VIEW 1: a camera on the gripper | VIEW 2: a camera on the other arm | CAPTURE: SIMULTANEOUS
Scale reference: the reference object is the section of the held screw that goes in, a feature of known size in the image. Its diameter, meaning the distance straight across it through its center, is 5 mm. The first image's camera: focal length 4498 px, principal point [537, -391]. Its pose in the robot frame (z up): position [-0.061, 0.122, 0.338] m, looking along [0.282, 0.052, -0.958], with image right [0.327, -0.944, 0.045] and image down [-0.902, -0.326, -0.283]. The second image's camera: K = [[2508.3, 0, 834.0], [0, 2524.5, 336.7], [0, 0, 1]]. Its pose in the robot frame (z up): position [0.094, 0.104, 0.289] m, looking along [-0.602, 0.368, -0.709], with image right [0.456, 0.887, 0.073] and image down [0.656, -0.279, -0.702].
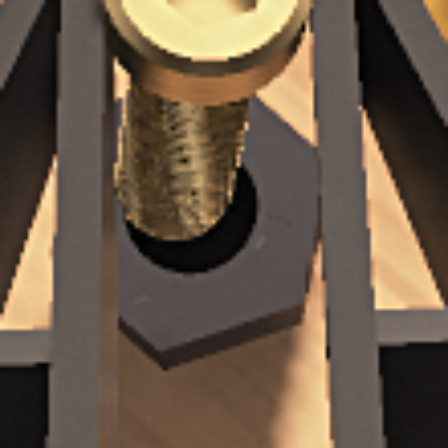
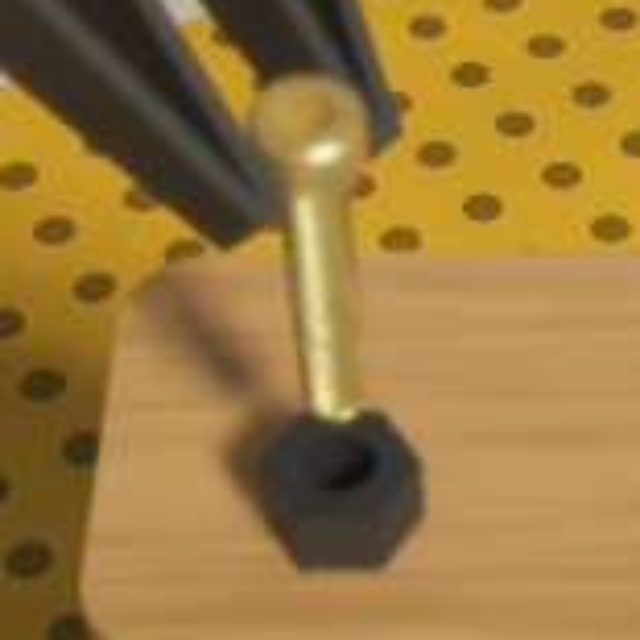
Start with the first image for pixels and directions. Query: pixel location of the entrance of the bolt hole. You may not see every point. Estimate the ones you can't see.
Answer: [190, 206]
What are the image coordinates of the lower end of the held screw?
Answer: [173, 185]
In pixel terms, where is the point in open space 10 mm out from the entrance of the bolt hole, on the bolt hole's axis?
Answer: [183, 169]
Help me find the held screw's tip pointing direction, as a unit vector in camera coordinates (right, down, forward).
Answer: [-0.12, 0.37, 0.92]
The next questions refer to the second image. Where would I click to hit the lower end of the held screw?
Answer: [336, 394]
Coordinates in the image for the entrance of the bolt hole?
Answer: [339, 463]
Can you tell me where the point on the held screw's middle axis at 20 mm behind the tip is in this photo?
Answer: [317, 222]
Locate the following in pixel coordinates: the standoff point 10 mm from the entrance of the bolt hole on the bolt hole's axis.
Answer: [330, 373]
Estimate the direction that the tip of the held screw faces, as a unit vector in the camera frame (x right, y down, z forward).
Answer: [-0.09, 0.61, 0.78]
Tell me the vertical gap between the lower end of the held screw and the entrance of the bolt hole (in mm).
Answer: 7.2
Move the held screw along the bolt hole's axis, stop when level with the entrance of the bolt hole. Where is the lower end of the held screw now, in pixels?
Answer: [342, 458]
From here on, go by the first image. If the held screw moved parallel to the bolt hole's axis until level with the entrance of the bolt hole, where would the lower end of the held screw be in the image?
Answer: [179, 211]
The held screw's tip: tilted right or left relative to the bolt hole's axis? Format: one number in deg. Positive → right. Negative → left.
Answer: -4
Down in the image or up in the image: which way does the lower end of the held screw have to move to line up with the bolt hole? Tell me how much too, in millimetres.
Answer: 0.2 mm up
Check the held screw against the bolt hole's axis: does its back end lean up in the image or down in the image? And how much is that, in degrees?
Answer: 5° up
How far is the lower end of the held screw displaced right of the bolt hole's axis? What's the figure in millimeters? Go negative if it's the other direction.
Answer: -0.5
